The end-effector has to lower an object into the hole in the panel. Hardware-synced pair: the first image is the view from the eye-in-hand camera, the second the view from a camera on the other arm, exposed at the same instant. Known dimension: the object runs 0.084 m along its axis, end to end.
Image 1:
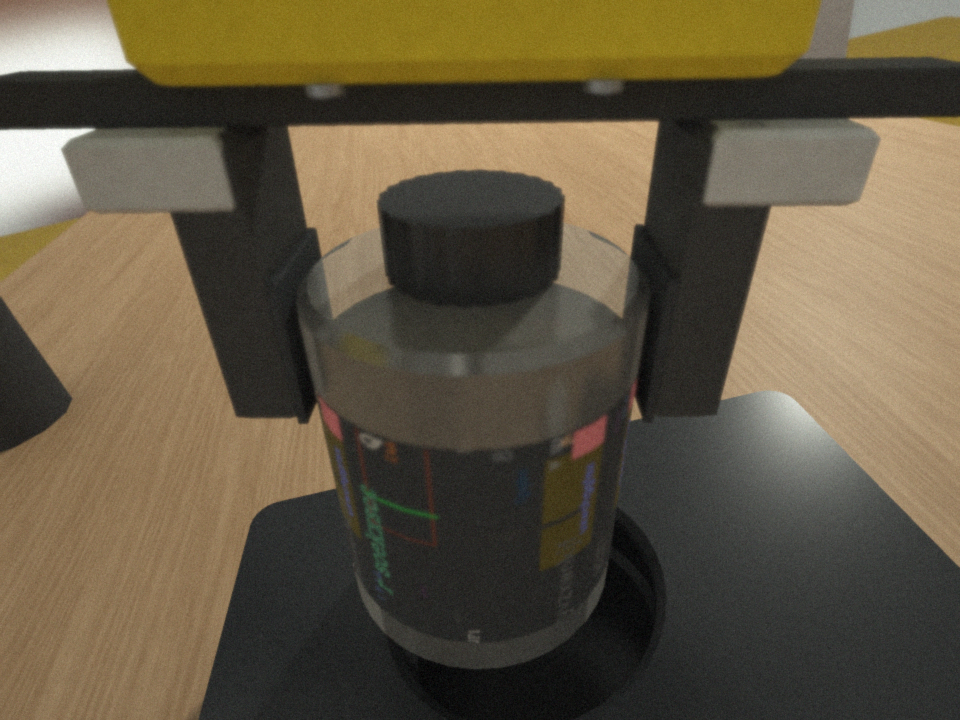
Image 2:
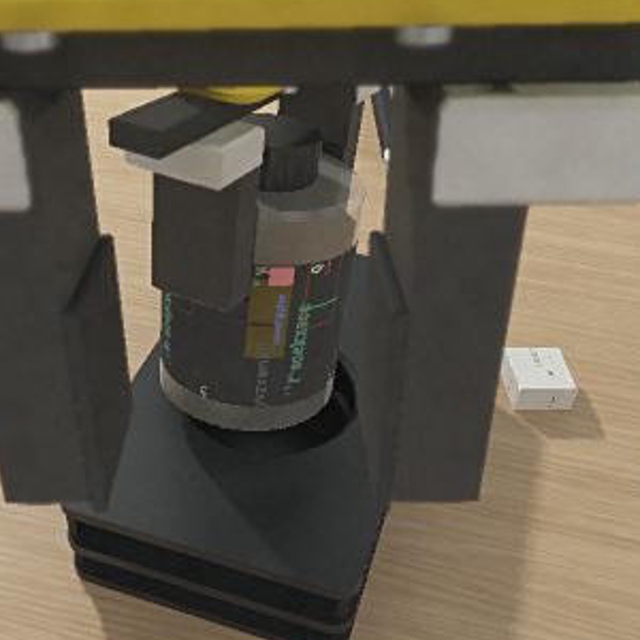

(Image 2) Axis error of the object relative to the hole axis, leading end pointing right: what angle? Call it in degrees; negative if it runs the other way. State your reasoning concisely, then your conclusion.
Leading end at x=245, y=382
50 mm back along its center line: x=259, y=244
If it were straight, that would be at x=248, y=257
The difference has a component of 9.9 px right
At about 3.38 px/mm, that's 9.9 / 3.38 = 2.9 mm
Its back end leans asin(2.9 / 50) = 3° that way, so its leading end points left
Answer: -3
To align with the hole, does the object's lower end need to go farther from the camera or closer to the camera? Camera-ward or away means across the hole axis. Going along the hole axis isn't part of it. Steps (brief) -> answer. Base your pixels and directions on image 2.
Image 2: leading end at x=245, y=382, hole at x=269, y=385
Image 1: leading end at x=481, y=551, hole at x=520, y=583
Let g be the gap along the axis, d the offset away from image 2's camera, and s the offset to the right in image 2
s ≈ -8.3 mm
In image 2 it looks 0.9 mm out along the axis: 0.73 g + 0.69 d + 0.01 s = 0.9
In image 1 it looks -7.2 mm across the axis (right is positive): 0.96 d + 0.28 s = -7.2
Solving: g = 6.1 mm, d = -5.1 mm
Answer: farther
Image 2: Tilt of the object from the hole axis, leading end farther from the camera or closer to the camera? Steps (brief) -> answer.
Leading end at x=245, y=382
50 mm back along its center line: x=259, y=244
If it were straight, that would be at x=248, y=257
The difference has a component of 14.6 px farther from the camera
At about 1.94 px/mm, that's 14.6 / 1.94 = 7.5 mm
Its back end leans asin(7.5 / 50) = 9° that way, so its leading end points closer to the camera
Answer: closer
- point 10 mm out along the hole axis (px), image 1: x=514, y=556
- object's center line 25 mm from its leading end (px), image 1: x=479, y=474
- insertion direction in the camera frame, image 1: [0.18, 0.81, 0.55]
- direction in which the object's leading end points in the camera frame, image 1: [0.02, 0.83, 0.55]
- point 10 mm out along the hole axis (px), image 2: x=270, y=364
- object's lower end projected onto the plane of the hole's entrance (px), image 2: x=245, y=395
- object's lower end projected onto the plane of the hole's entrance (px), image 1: x=486, y=568
